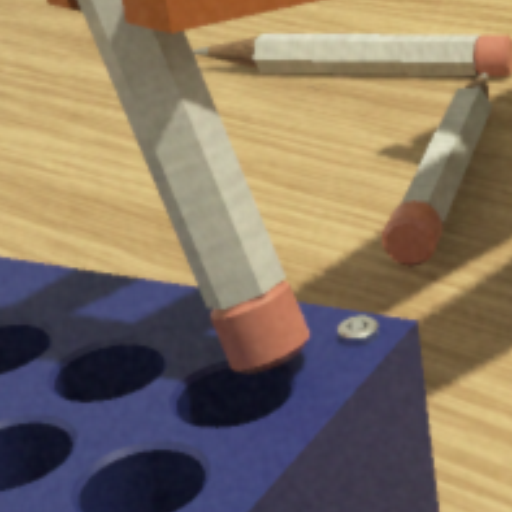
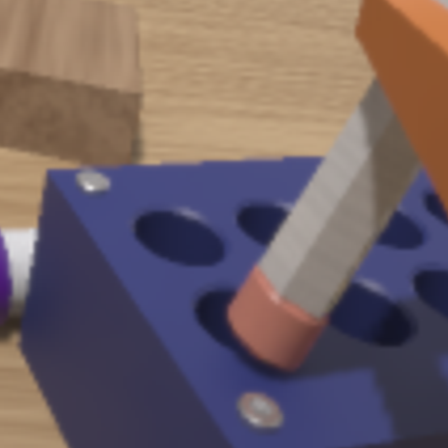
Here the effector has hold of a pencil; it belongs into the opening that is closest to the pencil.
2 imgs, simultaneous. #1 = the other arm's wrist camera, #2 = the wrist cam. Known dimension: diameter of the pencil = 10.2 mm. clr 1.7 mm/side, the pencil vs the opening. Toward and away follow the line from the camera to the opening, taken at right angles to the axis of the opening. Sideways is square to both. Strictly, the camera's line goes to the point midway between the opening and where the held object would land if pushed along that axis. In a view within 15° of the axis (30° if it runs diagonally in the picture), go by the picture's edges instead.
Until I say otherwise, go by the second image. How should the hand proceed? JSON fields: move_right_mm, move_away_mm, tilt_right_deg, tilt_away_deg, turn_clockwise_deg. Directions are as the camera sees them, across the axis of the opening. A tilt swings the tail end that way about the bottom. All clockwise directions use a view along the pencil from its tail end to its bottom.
{"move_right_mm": -2.1, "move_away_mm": 6.0, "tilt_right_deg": -18, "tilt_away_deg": -10, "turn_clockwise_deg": 0}
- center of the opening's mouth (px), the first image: (232, 391)
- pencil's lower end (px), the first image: (273, 357)
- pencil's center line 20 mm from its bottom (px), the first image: (210, 206)
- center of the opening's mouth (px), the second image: (247, 319)
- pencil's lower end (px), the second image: (259, 342)
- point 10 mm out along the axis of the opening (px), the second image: (261, 252)
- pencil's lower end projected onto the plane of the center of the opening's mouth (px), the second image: (257, 353)
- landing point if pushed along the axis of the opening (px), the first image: (275, 368)
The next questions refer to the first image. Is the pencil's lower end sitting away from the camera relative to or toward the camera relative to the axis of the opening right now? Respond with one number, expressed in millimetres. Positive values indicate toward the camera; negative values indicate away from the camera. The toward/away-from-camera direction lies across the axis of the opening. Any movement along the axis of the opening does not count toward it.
-3.3
